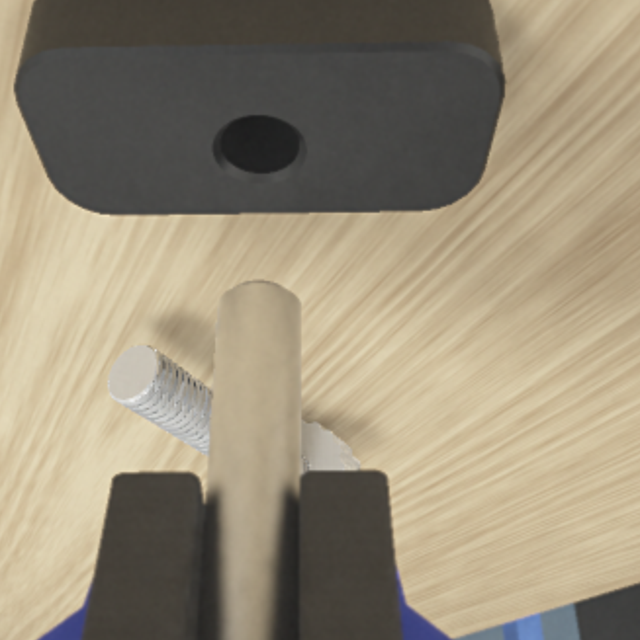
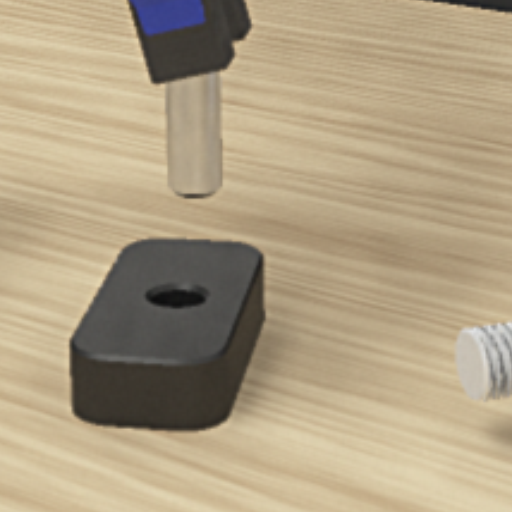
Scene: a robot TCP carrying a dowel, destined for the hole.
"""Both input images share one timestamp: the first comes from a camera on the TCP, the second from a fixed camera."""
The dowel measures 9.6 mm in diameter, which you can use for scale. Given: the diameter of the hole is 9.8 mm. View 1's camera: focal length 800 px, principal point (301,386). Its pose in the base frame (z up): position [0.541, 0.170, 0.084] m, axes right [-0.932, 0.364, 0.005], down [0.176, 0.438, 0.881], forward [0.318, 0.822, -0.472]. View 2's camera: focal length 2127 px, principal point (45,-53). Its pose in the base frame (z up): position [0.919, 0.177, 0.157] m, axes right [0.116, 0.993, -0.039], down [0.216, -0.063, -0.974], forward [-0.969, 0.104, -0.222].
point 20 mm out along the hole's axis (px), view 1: (256,284)
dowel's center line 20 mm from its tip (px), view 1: (254,458)
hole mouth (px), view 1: (259,151)
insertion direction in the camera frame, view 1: [-0.01, -0.88, 0.47]
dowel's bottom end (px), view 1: (260,297)
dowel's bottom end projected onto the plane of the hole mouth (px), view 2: (197,296)
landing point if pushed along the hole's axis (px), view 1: (263,171)

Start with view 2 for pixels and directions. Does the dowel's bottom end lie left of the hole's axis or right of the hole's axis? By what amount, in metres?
0.0035 m right

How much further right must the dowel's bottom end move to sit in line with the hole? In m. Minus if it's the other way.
-0.0035
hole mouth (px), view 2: (177,295)
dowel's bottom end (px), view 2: (195,191)
